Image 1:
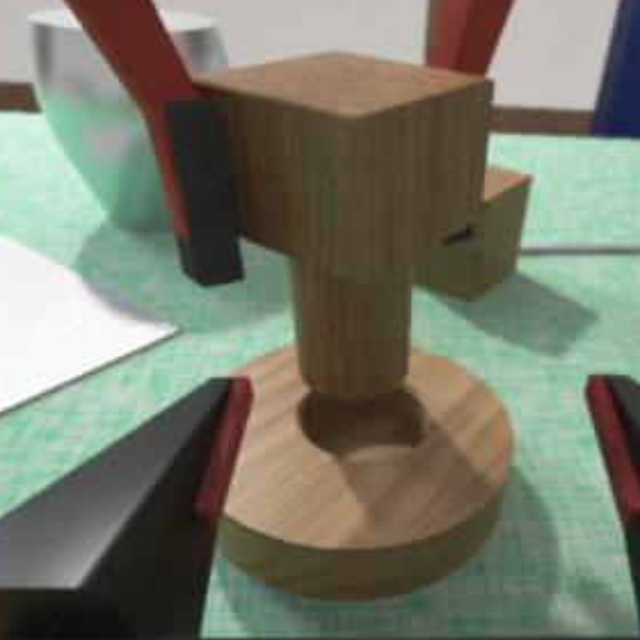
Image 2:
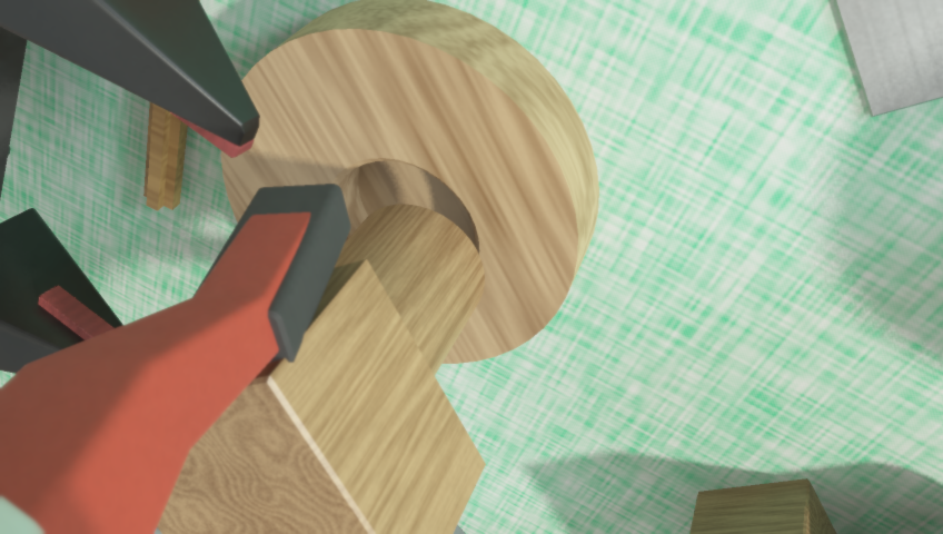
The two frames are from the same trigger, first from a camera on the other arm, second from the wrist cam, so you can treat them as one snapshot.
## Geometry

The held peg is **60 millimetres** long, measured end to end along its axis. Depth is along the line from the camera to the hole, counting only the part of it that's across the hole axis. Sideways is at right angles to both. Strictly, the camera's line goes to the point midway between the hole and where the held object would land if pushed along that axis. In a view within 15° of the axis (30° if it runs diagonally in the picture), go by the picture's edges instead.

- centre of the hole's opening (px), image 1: (365, 413)
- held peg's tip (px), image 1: (354, 365)
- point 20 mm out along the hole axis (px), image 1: (367, 339)
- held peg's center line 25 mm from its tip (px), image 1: (351, 265)
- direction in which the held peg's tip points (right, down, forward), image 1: [-0.03, 0.77, 0.63]
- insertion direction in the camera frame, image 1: [-0.06, 0.79, 0.61]
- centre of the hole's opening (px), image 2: (400, 232)
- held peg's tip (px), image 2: (418, 265)
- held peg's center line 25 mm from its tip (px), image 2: (357, 348)
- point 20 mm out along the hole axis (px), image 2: (354, 293)
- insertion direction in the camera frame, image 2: [0.34, -0.56, 0.75]
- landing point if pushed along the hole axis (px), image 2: (436, 239)
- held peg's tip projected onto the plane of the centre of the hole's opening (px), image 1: (353, 395)
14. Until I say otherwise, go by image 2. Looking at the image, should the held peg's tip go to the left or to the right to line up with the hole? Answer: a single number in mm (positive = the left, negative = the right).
6.4
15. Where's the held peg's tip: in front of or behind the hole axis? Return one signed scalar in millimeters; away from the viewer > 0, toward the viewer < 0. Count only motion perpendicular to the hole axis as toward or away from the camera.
-3.8
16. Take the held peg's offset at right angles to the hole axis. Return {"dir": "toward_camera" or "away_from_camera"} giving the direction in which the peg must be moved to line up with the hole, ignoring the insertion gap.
{"dir": "away_from_camera"}
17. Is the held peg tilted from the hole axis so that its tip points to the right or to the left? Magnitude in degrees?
1° right
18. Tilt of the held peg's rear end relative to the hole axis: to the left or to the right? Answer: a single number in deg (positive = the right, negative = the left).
-1
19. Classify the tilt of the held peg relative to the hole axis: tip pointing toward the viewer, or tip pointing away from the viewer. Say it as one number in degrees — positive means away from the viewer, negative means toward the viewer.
2
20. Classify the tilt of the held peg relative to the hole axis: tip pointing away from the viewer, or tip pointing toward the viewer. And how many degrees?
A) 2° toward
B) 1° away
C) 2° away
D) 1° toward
C
